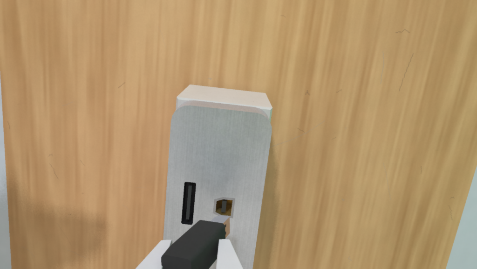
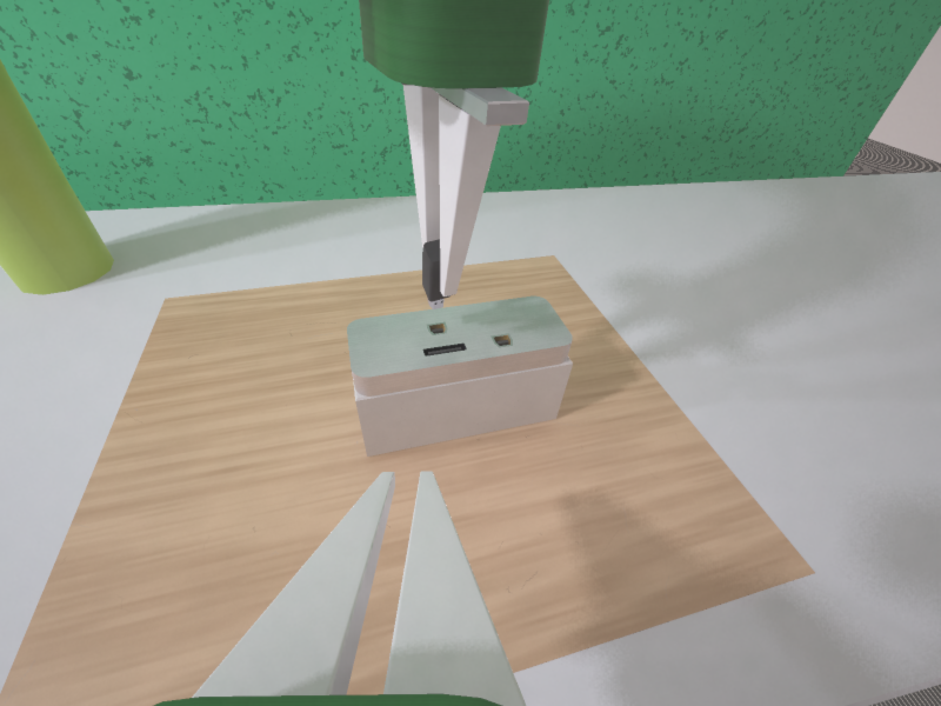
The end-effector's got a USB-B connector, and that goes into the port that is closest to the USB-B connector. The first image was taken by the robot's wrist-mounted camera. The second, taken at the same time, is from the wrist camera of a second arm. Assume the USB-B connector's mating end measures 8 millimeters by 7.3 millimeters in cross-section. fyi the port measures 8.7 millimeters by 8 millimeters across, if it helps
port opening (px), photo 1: [223, 207]
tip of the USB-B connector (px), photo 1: [222, 223]
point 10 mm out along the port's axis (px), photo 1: [223, 216]
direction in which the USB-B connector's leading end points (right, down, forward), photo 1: [0.33, -0.17, 0.93]
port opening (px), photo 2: [437, 328]
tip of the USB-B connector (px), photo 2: [436, 303]
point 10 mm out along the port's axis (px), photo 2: [437, 314]
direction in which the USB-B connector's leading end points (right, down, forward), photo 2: [-0.08, 0.45, 0.89]
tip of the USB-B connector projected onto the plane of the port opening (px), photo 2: [436, 329]
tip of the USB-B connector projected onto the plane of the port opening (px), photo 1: [224, 205]
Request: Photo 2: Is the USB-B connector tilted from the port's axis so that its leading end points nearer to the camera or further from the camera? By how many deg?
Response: further, 20 deg
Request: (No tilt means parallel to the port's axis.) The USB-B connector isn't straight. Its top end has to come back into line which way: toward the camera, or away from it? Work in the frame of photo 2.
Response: away
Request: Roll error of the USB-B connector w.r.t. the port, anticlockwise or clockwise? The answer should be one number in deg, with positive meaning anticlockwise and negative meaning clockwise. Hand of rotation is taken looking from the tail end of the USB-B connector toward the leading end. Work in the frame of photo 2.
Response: 7
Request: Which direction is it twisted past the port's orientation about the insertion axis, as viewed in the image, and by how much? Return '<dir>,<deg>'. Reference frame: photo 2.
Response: counterclockwise,7
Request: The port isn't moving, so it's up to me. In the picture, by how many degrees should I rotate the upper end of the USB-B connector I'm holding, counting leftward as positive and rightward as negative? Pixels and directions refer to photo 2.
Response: 2°
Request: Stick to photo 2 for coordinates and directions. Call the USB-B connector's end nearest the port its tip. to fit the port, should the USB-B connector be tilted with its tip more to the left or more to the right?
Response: right
